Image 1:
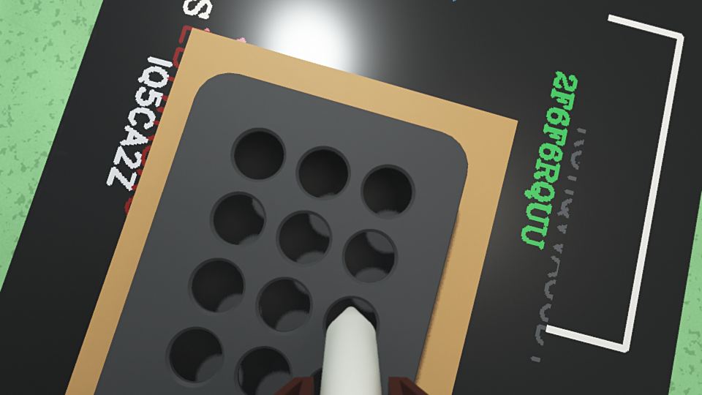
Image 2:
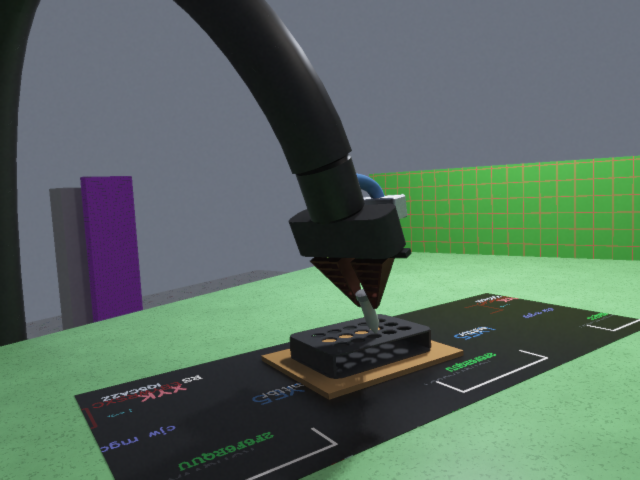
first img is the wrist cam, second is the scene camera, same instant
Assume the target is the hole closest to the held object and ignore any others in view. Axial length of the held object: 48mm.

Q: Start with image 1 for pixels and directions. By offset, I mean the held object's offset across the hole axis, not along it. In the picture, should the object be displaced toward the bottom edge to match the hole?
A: Yes
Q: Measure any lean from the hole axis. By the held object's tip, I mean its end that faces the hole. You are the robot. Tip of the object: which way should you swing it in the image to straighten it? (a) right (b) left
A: b
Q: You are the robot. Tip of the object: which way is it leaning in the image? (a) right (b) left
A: a
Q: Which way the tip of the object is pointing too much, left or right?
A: It points too much to the right.
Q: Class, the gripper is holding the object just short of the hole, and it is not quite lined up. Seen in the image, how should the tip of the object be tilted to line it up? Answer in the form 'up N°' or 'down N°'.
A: down 21°
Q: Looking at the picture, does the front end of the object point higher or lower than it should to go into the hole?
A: higher
